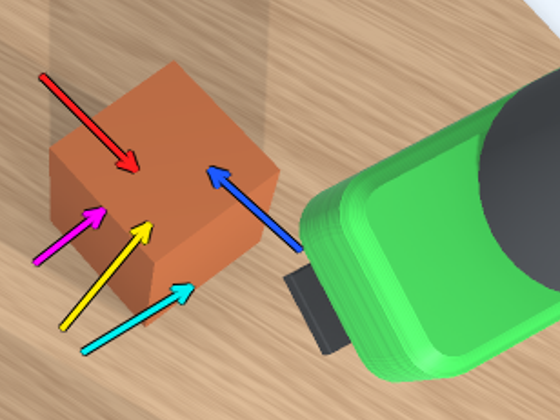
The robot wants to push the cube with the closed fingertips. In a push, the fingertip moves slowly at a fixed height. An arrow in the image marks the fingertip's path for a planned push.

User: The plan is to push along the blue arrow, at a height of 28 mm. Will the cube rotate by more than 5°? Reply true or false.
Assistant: true
